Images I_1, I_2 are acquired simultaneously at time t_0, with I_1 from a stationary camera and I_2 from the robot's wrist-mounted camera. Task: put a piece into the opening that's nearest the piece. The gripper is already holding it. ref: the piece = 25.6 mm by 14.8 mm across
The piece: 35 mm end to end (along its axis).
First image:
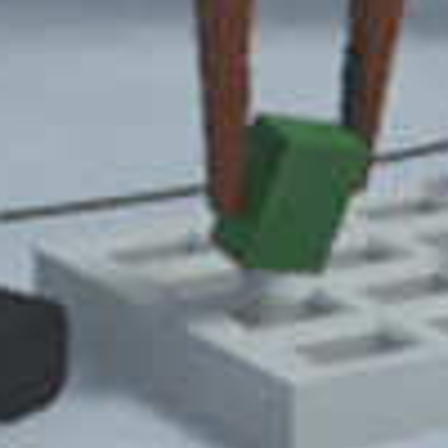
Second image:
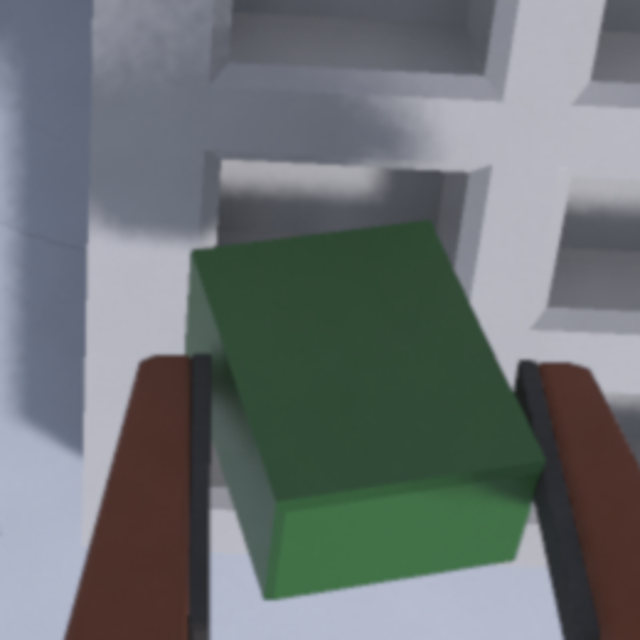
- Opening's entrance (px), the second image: (339, 241)
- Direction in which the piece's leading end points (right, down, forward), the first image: [-0.33, 0.93, 0.19]

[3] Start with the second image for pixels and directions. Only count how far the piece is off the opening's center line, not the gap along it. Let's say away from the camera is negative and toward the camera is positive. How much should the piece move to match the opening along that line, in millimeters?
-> -2 mm
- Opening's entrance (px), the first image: (282, 308)
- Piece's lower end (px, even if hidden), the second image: (303, 281)
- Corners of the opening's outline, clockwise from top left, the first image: (216, 307), (309, 289), (349, 308), (255, 327)
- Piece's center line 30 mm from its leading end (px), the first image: (306, 148)
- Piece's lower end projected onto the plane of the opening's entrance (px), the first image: (262, 309)
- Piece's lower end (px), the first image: (263, 259)
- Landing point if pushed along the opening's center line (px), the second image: (297, 227)
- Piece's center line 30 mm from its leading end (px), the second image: (388, 497)

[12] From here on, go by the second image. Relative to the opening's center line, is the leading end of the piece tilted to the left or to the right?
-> Left

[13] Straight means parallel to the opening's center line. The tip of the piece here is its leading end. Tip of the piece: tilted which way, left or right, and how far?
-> 11° to the left

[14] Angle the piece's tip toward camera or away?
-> away
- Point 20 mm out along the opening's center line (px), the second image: (351, 333)
